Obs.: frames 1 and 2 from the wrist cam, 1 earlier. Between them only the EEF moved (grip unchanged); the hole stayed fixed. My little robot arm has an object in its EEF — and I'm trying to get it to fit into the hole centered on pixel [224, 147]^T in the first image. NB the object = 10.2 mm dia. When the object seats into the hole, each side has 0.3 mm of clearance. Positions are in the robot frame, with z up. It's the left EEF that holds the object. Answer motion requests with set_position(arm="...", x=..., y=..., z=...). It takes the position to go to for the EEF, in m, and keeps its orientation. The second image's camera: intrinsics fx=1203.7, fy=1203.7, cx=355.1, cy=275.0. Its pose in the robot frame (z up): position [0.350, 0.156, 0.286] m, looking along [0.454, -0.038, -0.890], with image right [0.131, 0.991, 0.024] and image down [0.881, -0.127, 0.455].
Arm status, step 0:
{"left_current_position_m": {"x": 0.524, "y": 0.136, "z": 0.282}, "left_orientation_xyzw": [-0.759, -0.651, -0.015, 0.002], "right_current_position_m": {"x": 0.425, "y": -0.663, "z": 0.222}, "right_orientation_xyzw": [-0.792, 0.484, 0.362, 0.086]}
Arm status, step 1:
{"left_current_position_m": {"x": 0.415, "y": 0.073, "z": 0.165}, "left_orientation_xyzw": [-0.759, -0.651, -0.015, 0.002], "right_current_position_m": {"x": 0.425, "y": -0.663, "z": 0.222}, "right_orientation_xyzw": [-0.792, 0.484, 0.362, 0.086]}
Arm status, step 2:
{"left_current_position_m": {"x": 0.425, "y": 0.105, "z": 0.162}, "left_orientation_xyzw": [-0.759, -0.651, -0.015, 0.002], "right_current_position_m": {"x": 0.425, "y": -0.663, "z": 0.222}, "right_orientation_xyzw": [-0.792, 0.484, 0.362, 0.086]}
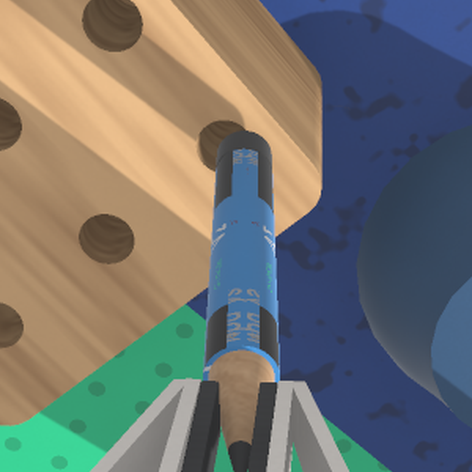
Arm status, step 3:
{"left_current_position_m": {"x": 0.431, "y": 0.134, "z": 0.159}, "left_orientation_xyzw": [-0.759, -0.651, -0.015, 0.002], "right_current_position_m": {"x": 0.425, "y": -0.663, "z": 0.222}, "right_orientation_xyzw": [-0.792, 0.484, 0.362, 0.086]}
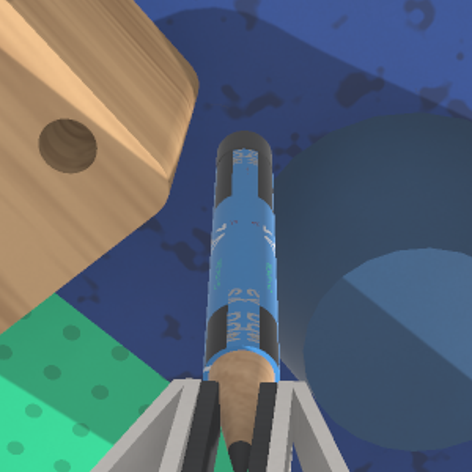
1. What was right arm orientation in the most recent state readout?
[-0.792, 0.484, 0.362, 0.086]

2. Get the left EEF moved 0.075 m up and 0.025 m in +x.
set_position(arm="left", x=0.456, y=0.134, z=0.234)

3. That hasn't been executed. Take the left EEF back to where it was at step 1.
set_position(arm="left", x=0.415, y=0.073, z=0.165)
